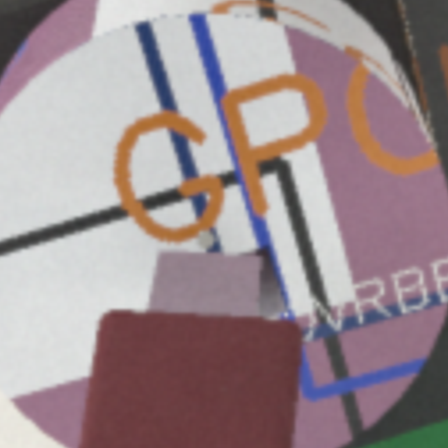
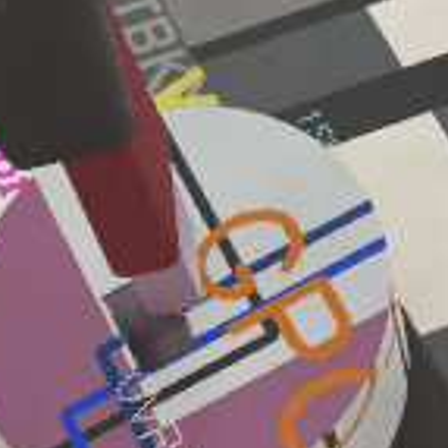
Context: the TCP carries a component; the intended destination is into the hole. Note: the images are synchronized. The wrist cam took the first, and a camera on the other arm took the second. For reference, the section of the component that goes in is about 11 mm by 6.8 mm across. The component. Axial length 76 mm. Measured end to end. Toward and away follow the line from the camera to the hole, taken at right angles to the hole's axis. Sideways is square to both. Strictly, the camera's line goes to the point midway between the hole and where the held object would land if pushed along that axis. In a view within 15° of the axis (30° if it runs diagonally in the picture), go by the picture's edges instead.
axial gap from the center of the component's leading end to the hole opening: 6.9 mm
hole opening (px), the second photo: (150, 320)
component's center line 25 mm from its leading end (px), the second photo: (120, 158)
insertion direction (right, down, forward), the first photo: [0.01, -0.56, 0.83]
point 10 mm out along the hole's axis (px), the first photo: (226, 334)
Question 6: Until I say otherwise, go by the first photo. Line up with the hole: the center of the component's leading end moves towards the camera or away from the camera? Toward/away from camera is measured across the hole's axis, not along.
away
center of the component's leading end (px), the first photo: (209, 280)
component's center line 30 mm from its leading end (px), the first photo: (190, 416)
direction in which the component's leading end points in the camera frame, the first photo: [0.08, -0.58, 0.81]
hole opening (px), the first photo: (224, 296)
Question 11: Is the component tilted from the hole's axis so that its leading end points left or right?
right
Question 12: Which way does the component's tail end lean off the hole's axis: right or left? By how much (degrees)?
left, 4 degrees
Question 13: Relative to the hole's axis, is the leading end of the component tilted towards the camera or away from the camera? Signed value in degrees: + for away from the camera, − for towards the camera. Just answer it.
-1
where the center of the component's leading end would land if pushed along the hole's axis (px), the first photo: (208, 255)
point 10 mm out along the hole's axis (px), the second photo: (131, 285)
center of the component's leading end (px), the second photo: (173, 274)
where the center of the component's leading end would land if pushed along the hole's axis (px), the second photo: (185, 299)
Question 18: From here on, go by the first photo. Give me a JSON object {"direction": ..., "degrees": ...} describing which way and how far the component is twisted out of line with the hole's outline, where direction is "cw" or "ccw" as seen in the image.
{"direction": "cw", "degrees": 19}
